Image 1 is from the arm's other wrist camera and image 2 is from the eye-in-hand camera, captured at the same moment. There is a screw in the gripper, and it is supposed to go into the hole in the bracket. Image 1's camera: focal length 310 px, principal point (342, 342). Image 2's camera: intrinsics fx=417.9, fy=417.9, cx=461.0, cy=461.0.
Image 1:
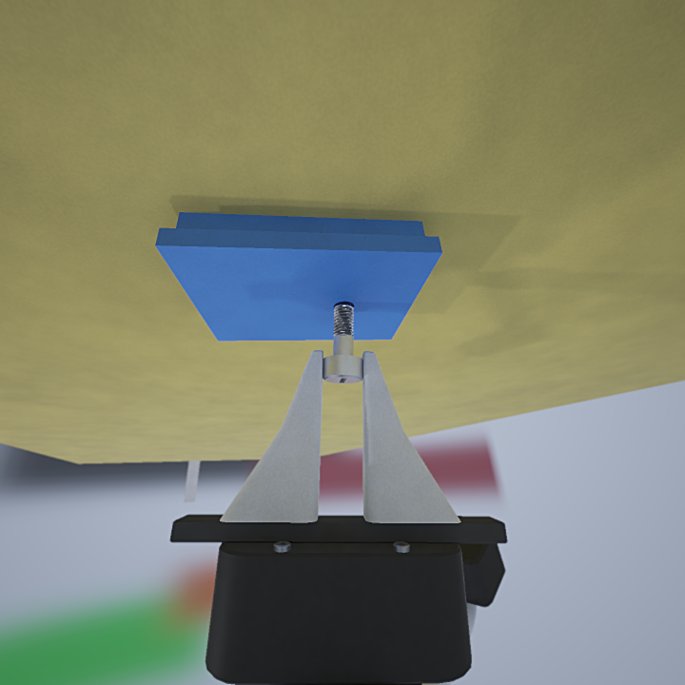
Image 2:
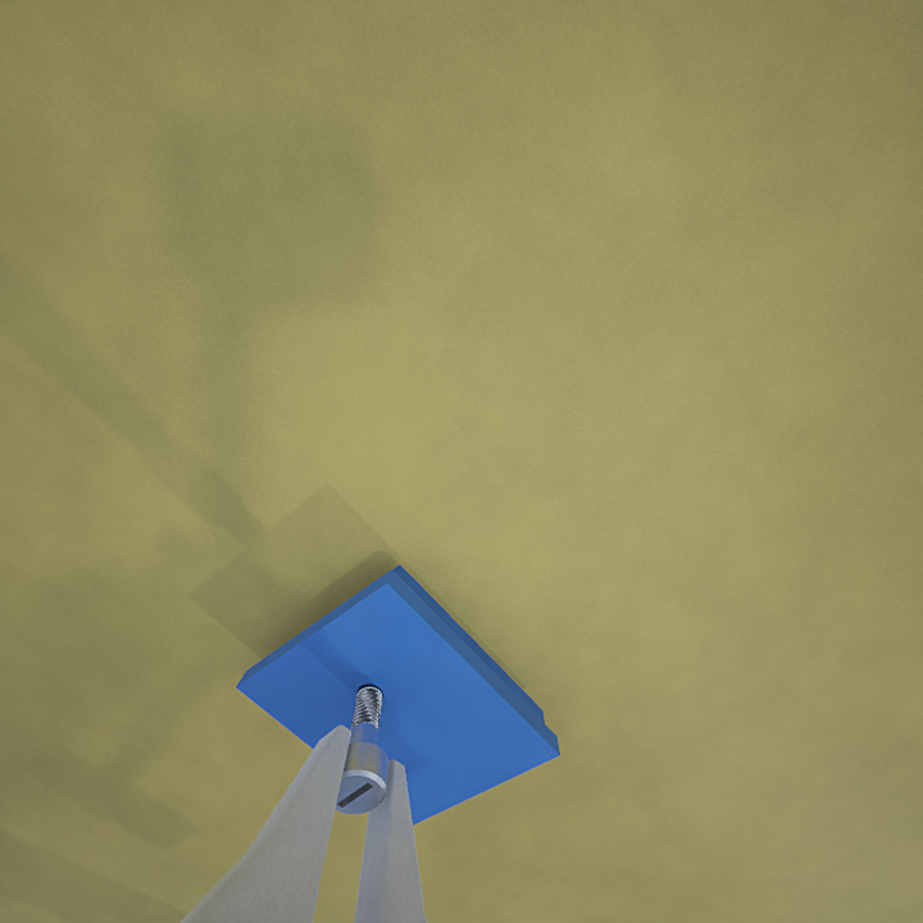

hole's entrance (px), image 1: (343, 306)
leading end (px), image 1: (343, 308)
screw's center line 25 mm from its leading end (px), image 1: (342, 369)
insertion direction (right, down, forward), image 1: [-0.05, -0.92, 0.40]
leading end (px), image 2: (369, 695)
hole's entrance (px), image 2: (370, 693)
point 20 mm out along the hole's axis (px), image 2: (351, 758)
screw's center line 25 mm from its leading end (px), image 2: (357, 778)
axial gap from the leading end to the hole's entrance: 0.6 mm
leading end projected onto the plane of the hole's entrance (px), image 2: (370, 693)
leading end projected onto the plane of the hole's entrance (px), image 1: (343, 306)
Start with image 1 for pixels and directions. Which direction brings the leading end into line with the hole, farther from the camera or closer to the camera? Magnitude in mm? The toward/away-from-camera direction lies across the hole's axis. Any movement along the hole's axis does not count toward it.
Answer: closer, 0.1 mm
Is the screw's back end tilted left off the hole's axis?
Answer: yes
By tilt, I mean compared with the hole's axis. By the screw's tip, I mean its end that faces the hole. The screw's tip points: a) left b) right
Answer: b
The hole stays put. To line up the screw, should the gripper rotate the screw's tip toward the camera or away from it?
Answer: Rotate the tip 7° away from the camera.
